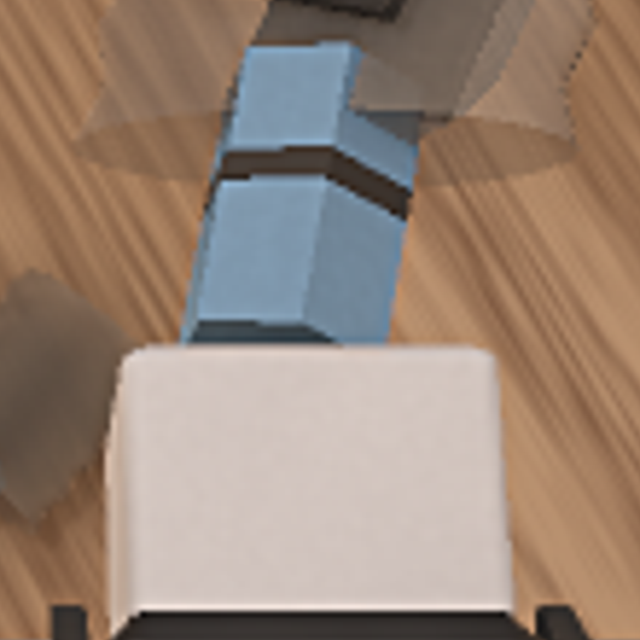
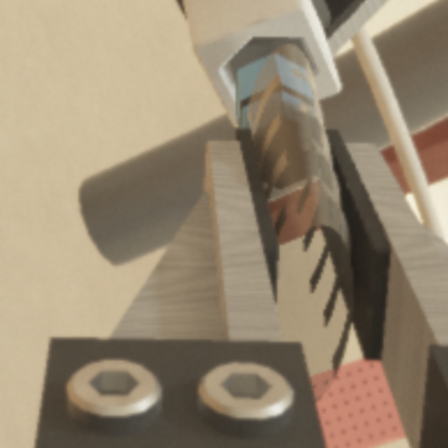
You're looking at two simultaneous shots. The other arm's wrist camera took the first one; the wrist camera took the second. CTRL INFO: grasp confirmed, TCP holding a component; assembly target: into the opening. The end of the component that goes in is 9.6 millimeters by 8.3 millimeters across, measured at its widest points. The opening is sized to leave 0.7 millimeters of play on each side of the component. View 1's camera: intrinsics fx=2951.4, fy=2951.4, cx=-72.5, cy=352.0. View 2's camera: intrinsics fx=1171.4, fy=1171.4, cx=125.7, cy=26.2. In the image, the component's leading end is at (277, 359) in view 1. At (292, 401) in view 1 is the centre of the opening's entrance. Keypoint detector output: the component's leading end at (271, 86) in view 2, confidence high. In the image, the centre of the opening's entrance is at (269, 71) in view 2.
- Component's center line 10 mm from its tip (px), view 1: (314, 156)
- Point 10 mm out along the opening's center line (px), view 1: (282, 189)
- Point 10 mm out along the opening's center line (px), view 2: (284, 131)
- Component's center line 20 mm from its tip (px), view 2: (289, 192)
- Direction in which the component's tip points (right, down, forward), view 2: [0.02, -0.50, 0.87]
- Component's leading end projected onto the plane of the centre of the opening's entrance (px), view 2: (268, 74)
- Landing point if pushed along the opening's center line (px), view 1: (279, 403)

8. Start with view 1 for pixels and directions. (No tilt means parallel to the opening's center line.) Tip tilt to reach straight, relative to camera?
3° away from the camera.

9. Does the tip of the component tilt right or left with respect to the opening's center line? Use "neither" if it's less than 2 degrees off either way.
Left

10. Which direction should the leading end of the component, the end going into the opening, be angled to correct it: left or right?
right

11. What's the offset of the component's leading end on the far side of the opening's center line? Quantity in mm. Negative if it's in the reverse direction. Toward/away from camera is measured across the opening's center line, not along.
0
